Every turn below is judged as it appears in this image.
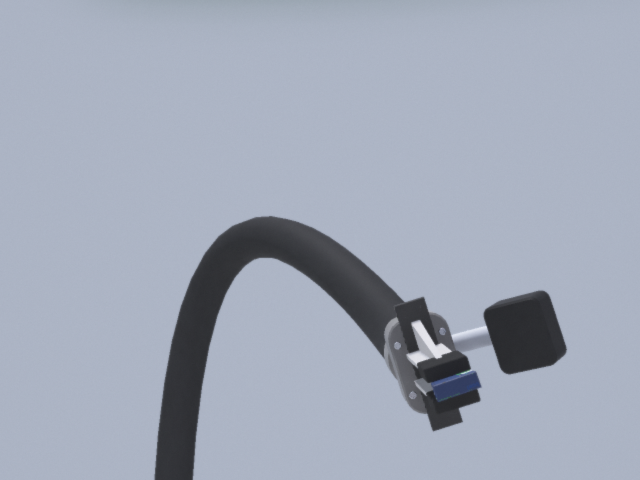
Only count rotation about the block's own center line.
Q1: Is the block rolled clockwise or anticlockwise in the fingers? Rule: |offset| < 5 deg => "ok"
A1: ok
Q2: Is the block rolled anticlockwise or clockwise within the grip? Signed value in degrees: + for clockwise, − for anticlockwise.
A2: -2
